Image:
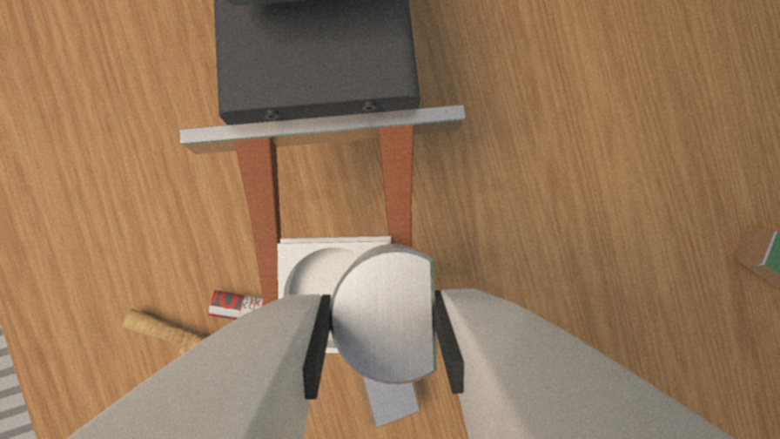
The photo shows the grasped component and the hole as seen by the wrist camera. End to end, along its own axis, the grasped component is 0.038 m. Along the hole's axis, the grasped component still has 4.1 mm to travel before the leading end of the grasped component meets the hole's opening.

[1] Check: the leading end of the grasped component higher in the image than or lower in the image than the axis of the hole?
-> Higher

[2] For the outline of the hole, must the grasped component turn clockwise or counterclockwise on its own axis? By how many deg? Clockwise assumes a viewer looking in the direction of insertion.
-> 1° clockwise
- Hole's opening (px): (333, 297)
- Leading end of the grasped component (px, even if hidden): (392, 293)
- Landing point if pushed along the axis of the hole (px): (391, 292)
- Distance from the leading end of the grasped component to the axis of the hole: 18.9 mm
